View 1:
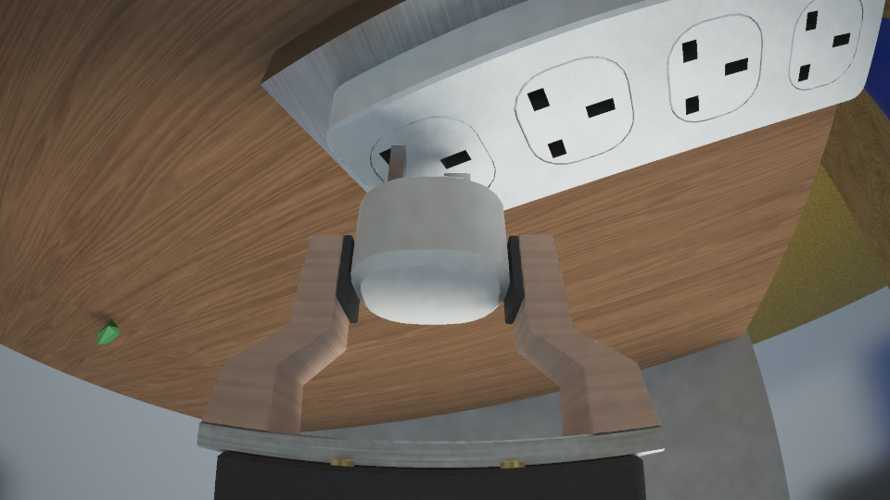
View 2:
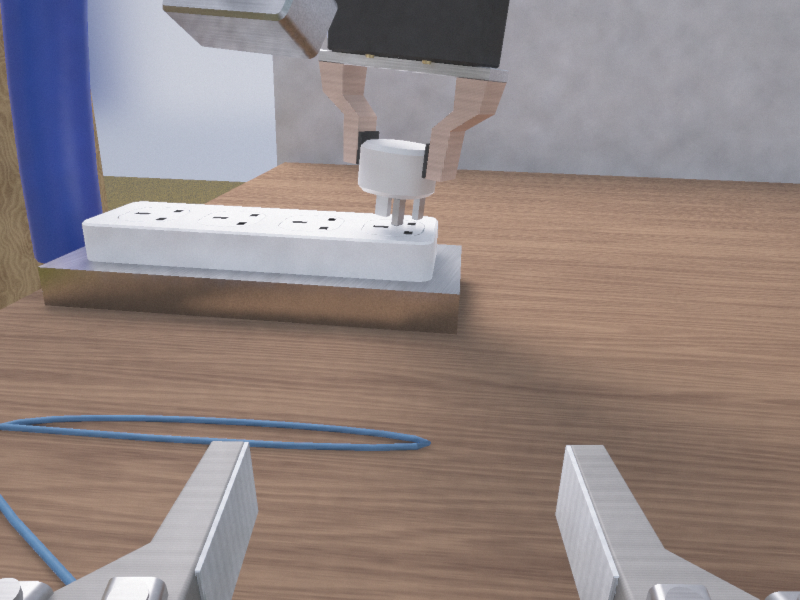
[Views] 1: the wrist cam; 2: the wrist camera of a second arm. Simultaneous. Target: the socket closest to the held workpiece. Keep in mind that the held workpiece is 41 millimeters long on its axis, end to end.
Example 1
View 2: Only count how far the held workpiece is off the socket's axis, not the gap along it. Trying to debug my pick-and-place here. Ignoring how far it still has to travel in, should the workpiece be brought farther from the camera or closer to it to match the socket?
Farther
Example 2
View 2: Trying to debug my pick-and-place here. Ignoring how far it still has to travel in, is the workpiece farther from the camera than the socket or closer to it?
Closer
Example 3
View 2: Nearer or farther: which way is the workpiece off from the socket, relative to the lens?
Nearer
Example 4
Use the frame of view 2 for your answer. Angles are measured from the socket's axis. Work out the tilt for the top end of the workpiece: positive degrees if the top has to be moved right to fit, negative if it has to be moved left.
-4°
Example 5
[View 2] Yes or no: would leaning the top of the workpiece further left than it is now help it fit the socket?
yes
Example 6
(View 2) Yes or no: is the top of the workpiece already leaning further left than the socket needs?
no
